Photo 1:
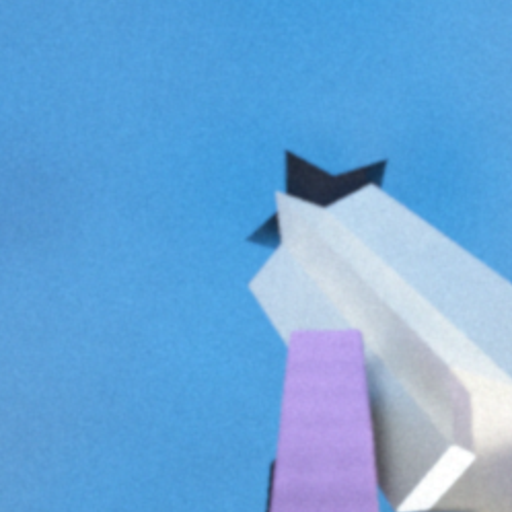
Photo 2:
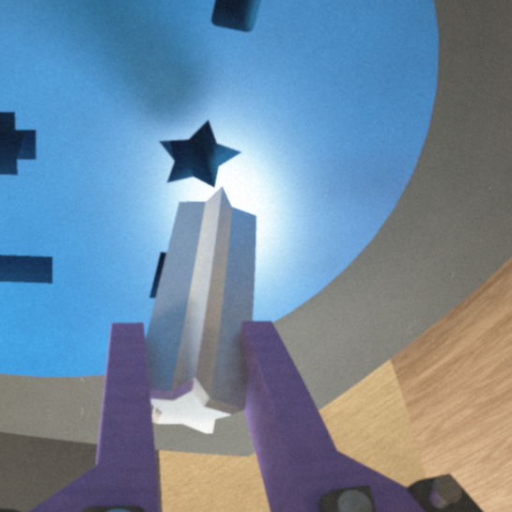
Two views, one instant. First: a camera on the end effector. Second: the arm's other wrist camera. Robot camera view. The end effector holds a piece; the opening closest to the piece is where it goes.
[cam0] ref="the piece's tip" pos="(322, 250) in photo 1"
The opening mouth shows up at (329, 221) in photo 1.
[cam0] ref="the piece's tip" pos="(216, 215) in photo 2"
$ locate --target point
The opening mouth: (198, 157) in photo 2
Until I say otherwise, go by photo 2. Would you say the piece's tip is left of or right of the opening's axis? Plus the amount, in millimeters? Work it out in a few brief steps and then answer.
Leading end at (216, 215), opening at (198, 157)
Gap along the axis ≈ 22.7 mm
Pushed straight in, it lands at (202, 164)
Its miss has a component of 2.4 px right
Scale that way ≈ 3.54 px/mm
Offset = 2.4 / 3.54 = 0.7 mm
So: 0.7 mm right
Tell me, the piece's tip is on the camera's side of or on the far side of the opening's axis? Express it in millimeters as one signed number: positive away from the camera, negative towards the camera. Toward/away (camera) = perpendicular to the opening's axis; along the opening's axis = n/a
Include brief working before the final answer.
Photo 2: leading end at (216, 215), opening at (198, 157)
Photo 1: leading end at (322, 250), opening at (329, 221)
Let g be the gap along the axis, d the offset away from photo 2's camera, and s the offset to the right in photo 2
s ≈ 0.7 mm
In photo 2 it looks 14.8 mm out along the axis: 0.56 g + 0.83 d = 14.8
In photo 1 it looks 3.3 mm out along the axis: 0.25 g - 0.94 d + 0.22 s = 3.3
Solving: g = 22.5 mm, d = 2.6 mm
So: 2.6
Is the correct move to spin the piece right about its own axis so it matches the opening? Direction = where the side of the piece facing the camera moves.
yes
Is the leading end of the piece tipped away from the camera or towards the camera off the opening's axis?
away
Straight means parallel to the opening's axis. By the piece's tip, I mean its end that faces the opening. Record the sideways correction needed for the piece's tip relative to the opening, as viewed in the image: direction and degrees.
Left, 13°
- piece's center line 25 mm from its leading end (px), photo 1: (391, 322)
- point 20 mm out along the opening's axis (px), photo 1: (333, 261)
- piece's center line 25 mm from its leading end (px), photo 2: (206, 287)
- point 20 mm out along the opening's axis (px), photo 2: (210, 201)
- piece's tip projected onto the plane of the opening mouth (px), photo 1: (318, 207)
